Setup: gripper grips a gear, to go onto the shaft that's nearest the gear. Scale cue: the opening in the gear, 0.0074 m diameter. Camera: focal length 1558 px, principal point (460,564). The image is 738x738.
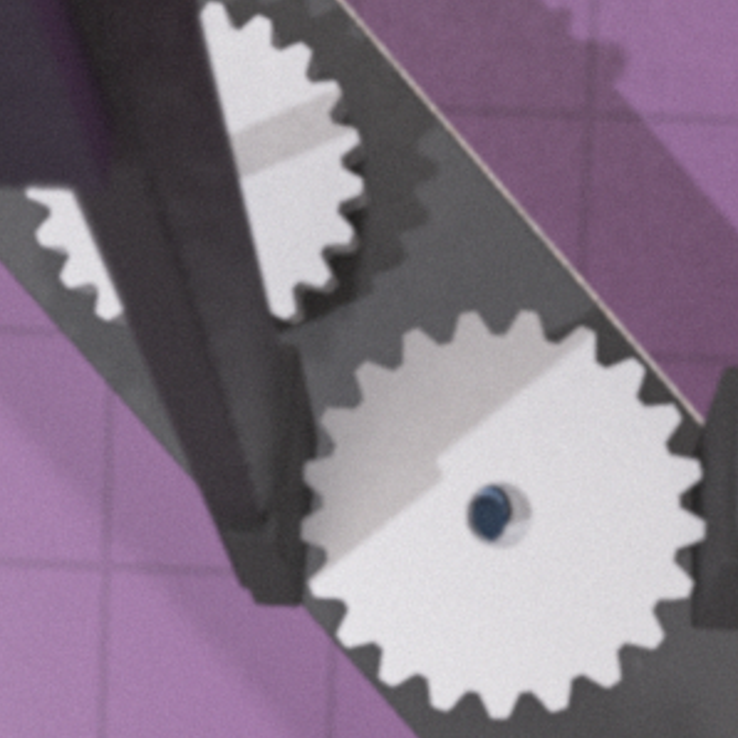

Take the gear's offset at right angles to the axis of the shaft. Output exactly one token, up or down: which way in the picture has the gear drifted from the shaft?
up

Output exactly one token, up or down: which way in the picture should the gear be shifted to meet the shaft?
down

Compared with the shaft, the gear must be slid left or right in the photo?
Left

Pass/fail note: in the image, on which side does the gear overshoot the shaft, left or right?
Right

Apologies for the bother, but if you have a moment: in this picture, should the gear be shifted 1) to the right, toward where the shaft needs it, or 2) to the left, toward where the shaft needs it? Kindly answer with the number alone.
2

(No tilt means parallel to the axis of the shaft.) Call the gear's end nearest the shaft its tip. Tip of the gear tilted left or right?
Right

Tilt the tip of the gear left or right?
Left

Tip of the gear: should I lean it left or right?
Left.
